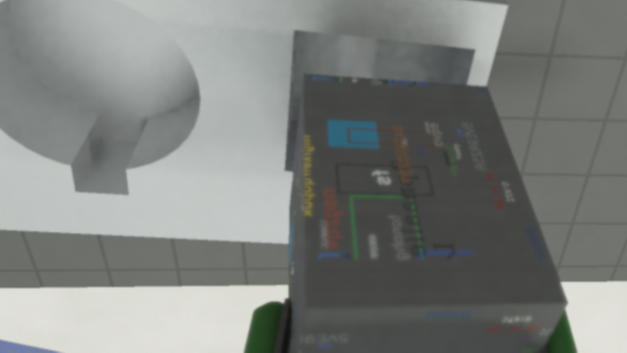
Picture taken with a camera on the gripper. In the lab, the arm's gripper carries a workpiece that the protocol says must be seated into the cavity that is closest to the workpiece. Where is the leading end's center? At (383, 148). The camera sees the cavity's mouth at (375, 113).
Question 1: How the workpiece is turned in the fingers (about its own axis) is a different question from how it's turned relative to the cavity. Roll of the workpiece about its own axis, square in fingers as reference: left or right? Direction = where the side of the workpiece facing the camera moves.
Right
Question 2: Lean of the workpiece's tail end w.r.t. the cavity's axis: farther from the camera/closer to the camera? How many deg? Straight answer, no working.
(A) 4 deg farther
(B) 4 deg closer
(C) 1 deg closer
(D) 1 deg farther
A
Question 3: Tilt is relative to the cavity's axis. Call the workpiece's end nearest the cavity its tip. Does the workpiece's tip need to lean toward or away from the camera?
It needs to lean away from the camera.
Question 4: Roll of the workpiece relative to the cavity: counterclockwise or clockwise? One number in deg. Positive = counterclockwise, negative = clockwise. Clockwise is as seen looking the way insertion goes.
-1
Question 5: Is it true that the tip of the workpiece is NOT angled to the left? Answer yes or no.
no
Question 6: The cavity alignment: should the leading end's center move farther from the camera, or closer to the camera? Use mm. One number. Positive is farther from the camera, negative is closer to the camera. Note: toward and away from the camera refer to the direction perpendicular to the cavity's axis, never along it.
-2.0
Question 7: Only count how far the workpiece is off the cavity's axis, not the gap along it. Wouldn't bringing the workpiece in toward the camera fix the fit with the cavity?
Yes
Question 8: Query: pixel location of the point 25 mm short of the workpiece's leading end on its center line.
(394, 220)
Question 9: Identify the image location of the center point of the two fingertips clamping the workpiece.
(409, 304)
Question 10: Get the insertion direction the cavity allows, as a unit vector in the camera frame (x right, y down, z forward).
[-0.09, -0.57, 0.82]
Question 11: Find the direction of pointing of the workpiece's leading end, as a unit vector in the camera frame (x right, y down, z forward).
[-0.15, -0.62, 0.77]
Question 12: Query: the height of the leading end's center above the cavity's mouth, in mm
13.0
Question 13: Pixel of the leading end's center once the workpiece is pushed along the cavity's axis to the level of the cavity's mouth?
(381, 118)
